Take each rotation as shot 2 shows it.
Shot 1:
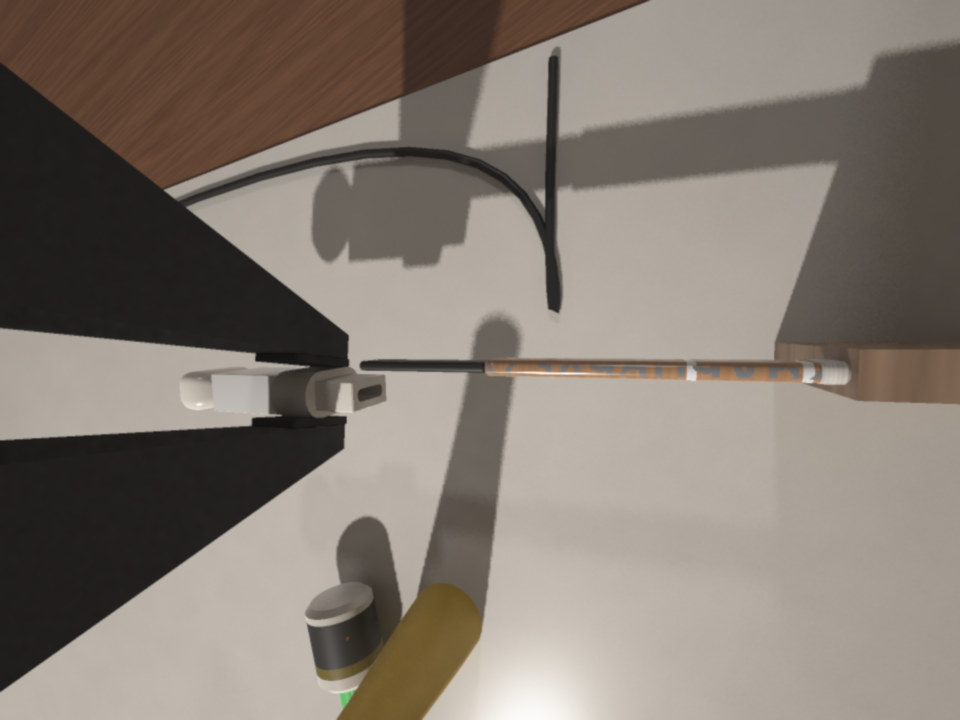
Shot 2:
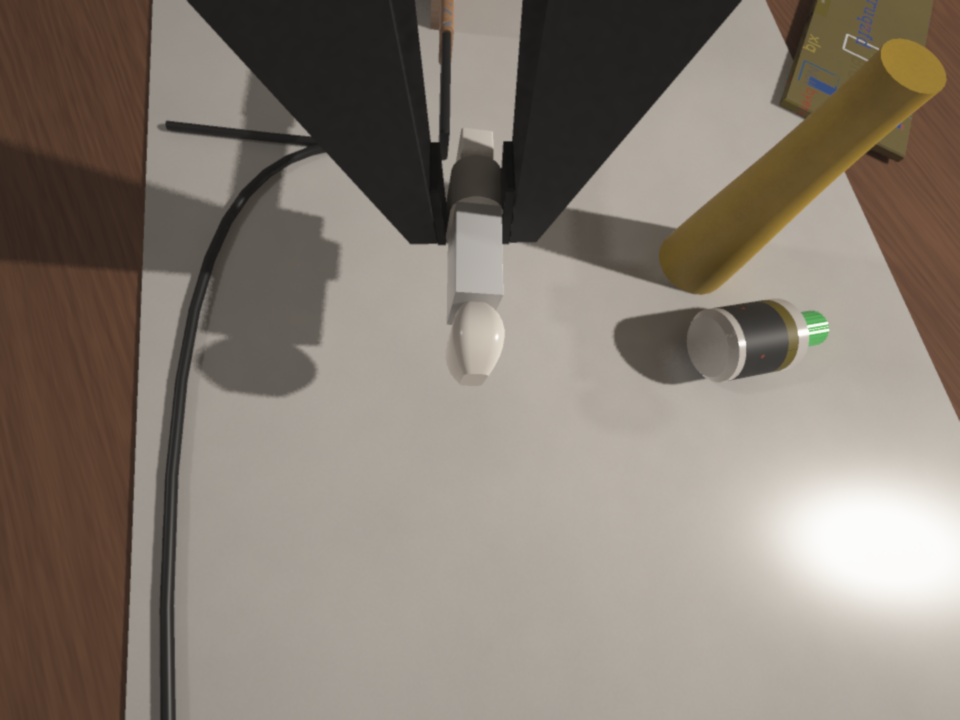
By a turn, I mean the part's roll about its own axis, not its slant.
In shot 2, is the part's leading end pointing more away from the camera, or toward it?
away
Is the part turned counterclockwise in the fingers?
no
